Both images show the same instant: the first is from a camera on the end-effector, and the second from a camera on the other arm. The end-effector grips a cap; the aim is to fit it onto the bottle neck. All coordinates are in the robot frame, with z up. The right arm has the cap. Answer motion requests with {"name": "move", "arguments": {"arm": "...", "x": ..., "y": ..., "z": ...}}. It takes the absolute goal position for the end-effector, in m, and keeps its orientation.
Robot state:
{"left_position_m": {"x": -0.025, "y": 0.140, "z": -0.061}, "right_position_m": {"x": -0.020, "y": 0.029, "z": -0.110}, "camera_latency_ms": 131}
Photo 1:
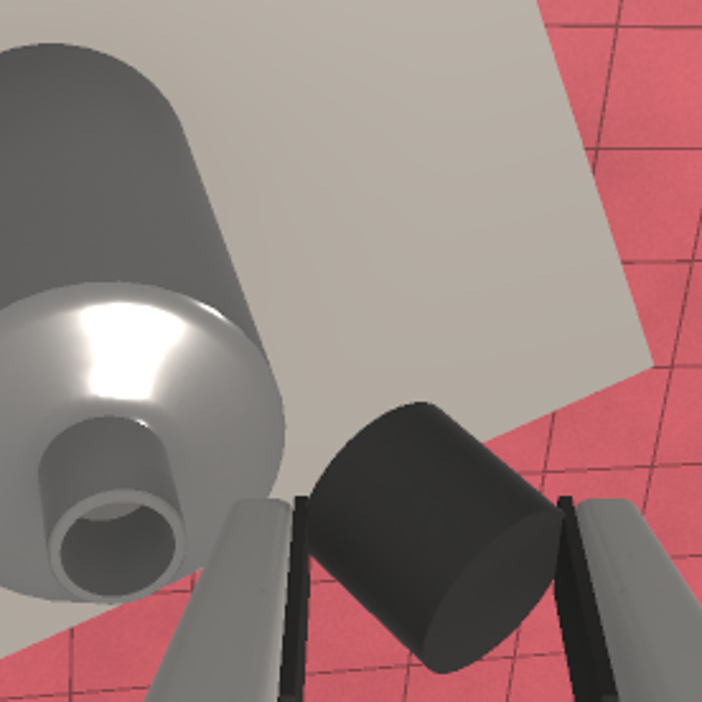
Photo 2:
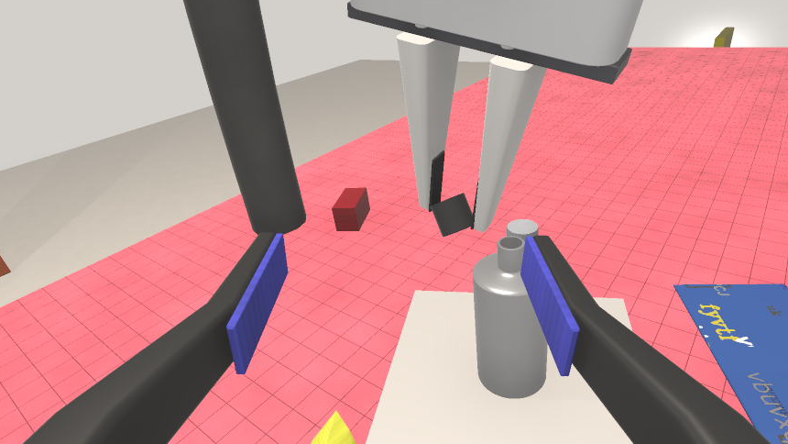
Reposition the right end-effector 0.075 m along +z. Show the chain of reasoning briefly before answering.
Now at {"x": -0.020, "y": 0.029, "z": -0.110}
Move by {"x": 0.000, "y": 0.000, "z": 0.075}
x: -0.020 + 0.000 = -0.020
y: 0.029 + 0.000 = 0.029
z: -0.110 + 0.075 = -0.035
Final answer: {"name": "move", "arguments": {"arm": "right", "x": -0.020, "y": 0.029, "z": -0.035}}
